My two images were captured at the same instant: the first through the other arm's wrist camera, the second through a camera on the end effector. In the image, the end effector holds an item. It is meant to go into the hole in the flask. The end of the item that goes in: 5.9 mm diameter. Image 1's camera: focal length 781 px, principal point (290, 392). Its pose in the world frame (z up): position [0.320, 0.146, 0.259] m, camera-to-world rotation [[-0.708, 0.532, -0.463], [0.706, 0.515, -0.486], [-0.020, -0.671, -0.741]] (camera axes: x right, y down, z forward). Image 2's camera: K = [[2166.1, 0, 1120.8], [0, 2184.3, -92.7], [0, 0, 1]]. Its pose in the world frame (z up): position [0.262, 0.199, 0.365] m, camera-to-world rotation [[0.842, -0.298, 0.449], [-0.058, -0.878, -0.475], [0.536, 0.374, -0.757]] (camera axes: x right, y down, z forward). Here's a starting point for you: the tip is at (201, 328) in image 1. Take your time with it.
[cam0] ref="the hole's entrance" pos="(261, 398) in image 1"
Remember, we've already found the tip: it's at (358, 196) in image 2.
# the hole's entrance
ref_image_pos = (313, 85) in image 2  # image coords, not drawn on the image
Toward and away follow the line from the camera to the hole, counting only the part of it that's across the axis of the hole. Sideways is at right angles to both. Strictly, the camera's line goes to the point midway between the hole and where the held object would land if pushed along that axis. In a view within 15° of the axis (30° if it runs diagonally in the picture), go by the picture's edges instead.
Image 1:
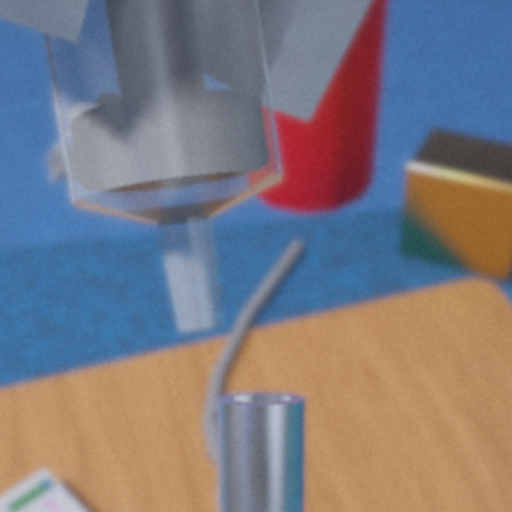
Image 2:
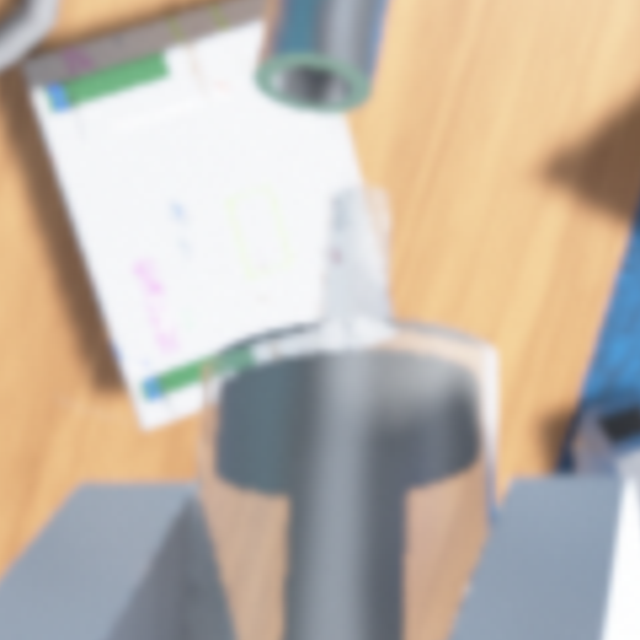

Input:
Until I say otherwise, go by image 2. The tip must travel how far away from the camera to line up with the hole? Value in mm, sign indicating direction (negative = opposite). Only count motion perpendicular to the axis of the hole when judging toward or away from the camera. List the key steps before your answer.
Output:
Image 2: tip at (358, 196), hole at (313, 85)
Image 1: tip at (201, 328), hole at (261, 398)
Let g be the gap along the axis, d the offset away from image 2's camera, and s the offset to the right in image 2
s ≈ 5.3 mm
In image 2 it looks 8.6 mm out along the axis: 0.87 g + 0.5 d - 0.01 s = 8.6
In image 1 it looks -6.6 mm across the axis (right is positive): -0.44 d - 0.9 s = -6.6
Solving: g = 7.6 mm, d = 4.2 mm
=> -4.2
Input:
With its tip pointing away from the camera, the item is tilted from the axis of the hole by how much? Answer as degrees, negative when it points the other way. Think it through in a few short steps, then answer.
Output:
If it were straight, the item would be seen about 63° from end-on
It's seen about 67° from end-on
Its back end leans 67 - 63 = 4° farther from the camera, so its tip points closer to the camera
=> -4
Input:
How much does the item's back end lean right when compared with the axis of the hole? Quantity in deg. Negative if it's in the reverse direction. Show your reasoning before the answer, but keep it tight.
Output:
Tip at (358, 196)
30 mm back along its center line: (346, 554)
If it were straight, that would be at (294, 545)
The difference has a component of 53.2 px right
At about 13.53 px/mm, that's 53.2 / 13.53 = 3.9 mm
Its back end leans asin(3.9 / 30) = 7° that way, so its tip points left
=> 7
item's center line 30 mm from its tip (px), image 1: (156, 46)
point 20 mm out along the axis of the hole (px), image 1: (261, 212)
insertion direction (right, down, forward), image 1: [-0.01, 0.99, 0.14]
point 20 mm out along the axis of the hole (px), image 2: (269, 303)
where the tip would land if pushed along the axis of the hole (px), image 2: (372, 119)
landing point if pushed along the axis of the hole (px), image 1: (202, 396)
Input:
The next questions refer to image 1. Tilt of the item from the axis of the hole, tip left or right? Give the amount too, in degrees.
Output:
right, 9°
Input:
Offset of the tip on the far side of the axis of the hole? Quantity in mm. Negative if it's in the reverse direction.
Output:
1.8
